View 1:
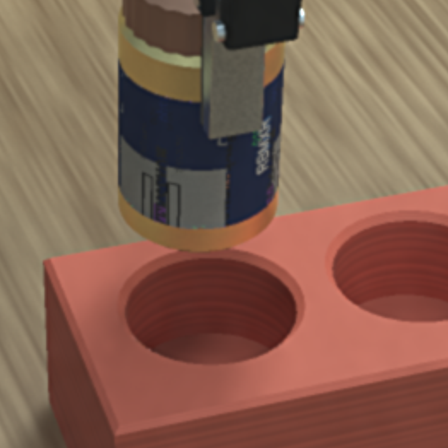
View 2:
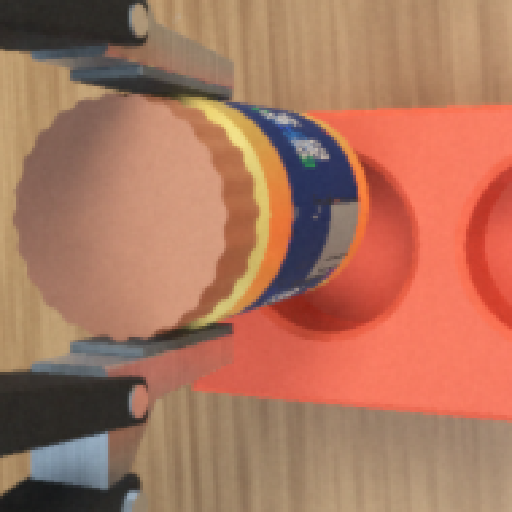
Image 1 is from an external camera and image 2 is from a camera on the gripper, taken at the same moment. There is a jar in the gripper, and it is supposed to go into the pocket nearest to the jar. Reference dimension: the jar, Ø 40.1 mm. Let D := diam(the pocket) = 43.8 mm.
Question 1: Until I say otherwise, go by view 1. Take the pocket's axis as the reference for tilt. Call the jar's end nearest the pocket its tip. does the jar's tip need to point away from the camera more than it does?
no
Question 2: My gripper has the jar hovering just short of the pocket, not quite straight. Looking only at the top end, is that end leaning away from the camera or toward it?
Toward the camera.
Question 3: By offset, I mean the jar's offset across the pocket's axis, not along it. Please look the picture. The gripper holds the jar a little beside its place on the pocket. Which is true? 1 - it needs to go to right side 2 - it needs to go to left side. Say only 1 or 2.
1
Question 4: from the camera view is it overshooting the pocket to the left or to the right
to the left
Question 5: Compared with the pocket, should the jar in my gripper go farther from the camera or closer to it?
It should go closer to the camera.
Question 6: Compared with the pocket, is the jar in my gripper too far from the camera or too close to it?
It's too far from the camera.
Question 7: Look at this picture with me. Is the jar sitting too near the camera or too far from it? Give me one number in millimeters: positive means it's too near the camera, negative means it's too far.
-9 mm
